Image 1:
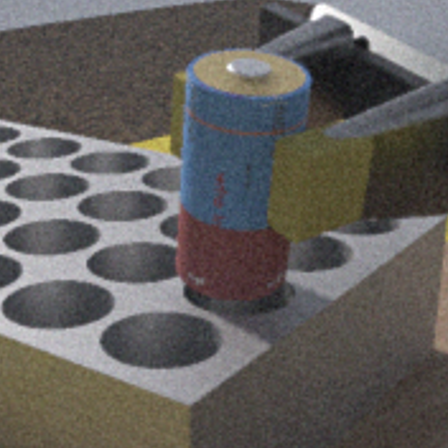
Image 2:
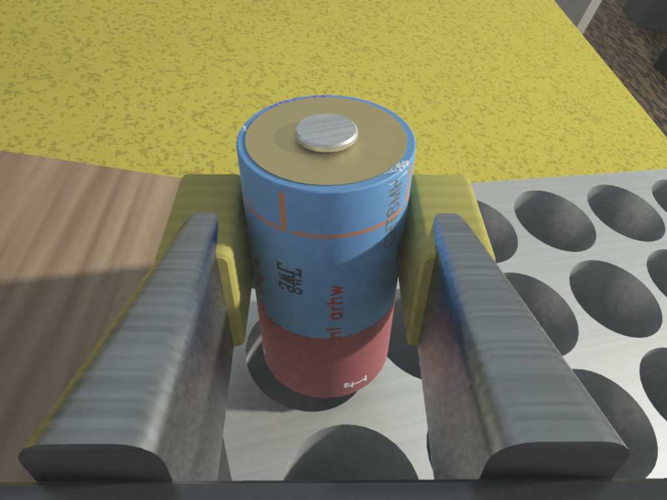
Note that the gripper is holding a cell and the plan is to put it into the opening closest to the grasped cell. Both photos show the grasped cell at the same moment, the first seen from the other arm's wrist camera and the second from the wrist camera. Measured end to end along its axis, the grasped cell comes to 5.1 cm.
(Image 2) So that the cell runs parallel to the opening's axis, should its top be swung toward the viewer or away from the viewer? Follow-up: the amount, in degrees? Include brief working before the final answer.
If it were straight, the cell would be seen about 34° from end-on
It's seen about 36° from end-on
Its top leans 36 - 34 = 2° away from the viewer, so its tip points toward the viewer
Answer: Toward, 2°
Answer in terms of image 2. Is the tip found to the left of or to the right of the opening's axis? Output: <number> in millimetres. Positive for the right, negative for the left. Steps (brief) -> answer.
Tip at [325, 343], opening at [307, 353]
Gap along the axis ≈ 4.5 mm
Pushed straight in, it lands at [321, 354]
Its miss has a component of 13.7 px to the right
Scale that way ≈ 4.66 px/mm
Offset = 13.7 / 4.66 = 2.9 mm
Answer: 2.9
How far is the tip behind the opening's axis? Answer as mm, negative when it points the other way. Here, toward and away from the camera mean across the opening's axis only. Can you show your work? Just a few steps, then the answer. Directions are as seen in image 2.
Image 2: tip at [325, 343], opening at [307, 353]
Image 1: tip at [231, 268], opening at [239, 290]
Let g be the gap along the axis, d the offset away from image 2's camera, and s the offset to the right in image 2
s ≈ 2.9 mm
In image 2 it looks 3.1 mm out along the axis: 0.54 g + 0.84 d - 0.02 s = 3.1
In image 1 it looks 5.1 mm out along the axis: 0.91 g - 0.17 d + 0.38 s = 5.1
Solving: g = 4.5 mm, d = 0.8 mm
Answer: 0.8
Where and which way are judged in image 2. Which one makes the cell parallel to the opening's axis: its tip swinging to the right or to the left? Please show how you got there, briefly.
Tip at [325, 343]
50 mm back along its center line: [326, 136]
If it were straight, that would be at [394, 156]
The difference has a component of 71.2 px to the left
At about 6.96 px/mm, that's 71.2 / 6.96 = 10.2 mm
Its top leans asin(10.2 / 50) = 12° that way, so its tip points to the right
Answer: Left
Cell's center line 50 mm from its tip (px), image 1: [249, 72]
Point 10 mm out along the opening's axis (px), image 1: [239, 251]
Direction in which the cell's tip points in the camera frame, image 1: [-0.06, 0.81, 0.58]
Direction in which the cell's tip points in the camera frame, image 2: [-0.01, 0.72, 0.69]
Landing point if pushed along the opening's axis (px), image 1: [230, 286]
